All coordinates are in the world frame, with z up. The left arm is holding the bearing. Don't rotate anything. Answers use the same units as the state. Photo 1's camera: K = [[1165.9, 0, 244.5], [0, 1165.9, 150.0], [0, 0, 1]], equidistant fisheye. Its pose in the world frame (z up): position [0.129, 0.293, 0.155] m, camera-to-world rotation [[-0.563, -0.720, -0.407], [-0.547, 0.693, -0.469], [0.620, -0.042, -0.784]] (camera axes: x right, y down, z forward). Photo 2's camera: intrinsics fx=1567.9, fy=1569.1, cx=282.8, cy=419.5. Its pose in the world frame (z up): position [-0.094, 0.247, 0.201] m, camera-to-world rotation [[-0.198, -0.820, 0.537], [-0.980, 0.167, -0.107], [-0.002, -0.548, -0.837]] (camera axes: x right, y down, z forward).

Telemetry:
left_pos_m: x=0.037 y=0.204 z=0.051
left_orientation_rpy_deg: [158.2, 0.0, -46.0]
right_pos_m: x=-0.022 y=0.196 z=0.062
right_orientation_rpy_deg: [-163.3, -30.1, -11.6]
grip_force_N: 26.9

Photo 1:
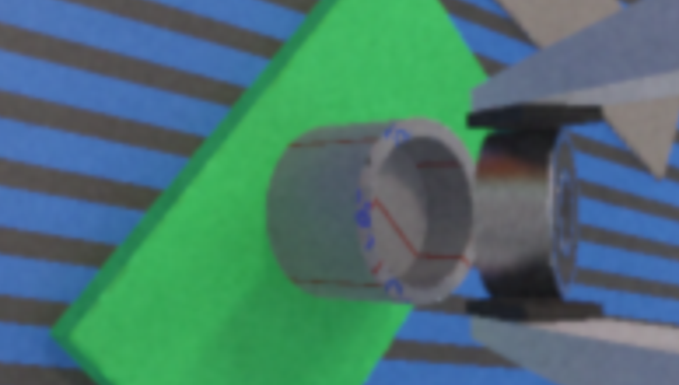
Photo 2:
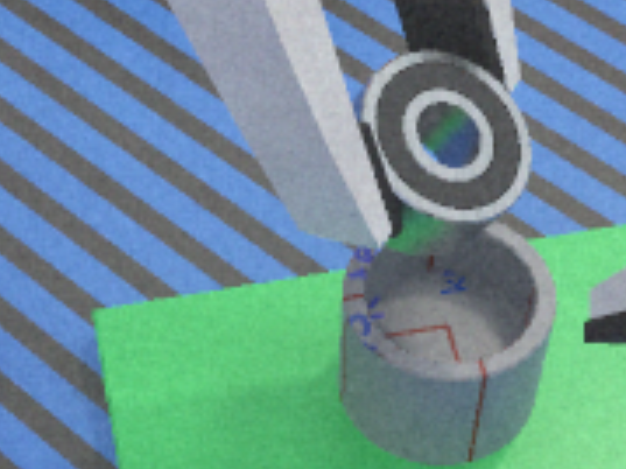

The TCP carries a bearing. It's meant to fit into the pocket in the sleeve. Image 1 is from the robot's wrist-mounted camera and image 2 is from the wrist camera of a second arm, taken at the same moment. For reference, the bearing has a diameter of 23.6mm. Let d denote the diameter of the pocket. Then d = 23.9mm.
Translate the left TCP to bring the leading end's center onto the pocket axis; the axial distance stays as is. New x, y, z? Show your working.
Now at x=0.037 y=0.204 z=0.051
Move by x=-0.005 y=-0.005 z=0.000
x: 0.037 - 0.005 = 0.032
y: 0.204 - 0.005 = 0.199
z: 0.051 + 0.000 = 0.051
Answer: x=0.032 y=0.199 z=0.051
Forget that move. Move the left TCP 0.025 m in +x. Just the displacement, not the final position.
x=0.025 y=0.000 z=0.000
